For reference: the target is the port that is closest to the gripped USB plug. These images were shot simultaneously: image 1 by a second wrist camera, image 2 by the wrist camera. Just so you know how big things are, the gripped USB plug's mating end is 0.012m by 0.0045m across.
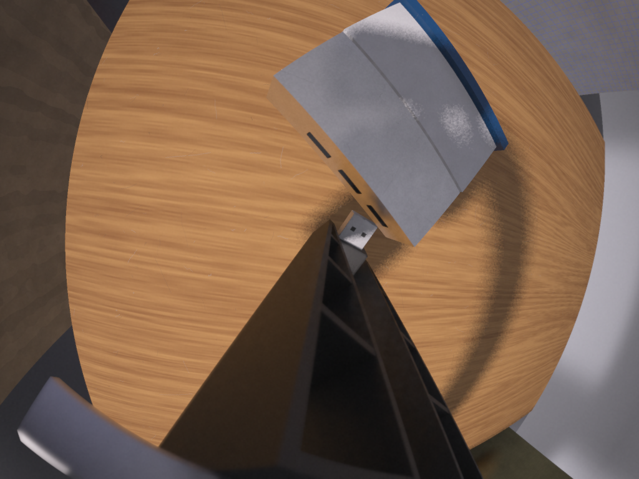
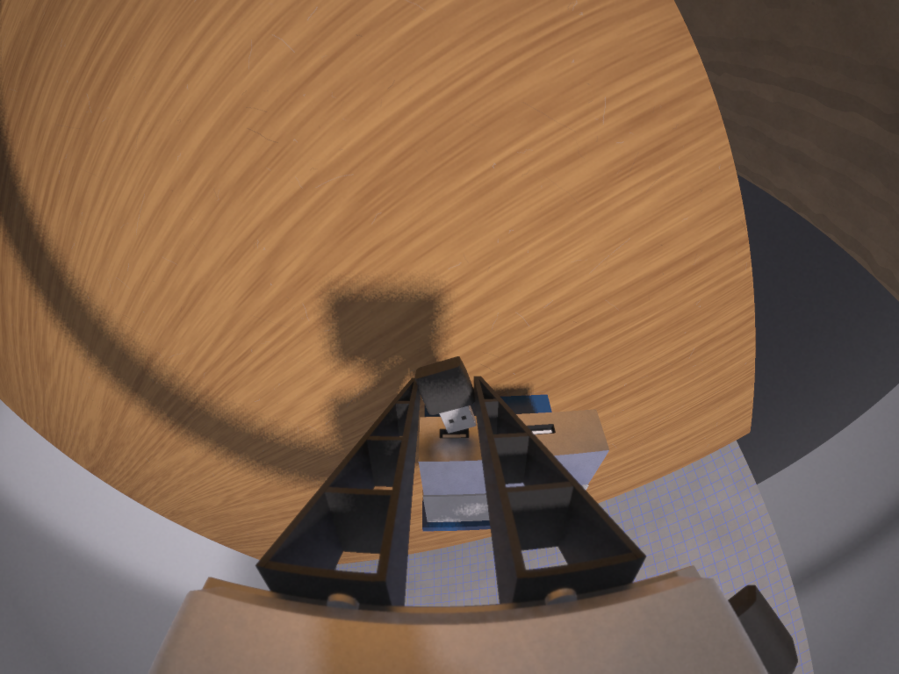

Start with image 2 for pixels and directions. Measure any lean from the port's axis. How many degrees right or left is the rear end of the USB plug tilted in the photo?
19° left.

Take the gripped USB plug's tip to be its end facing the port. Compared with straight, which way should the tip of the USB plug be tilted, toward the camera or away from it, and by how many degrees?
Away from the camera, 18°

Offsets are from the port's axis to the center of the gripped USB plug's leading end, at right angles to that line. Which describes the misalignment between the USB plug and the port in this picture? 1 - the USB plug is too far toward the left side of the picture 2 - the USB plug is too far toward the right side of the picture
2

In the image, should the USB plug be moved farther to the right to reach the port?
No
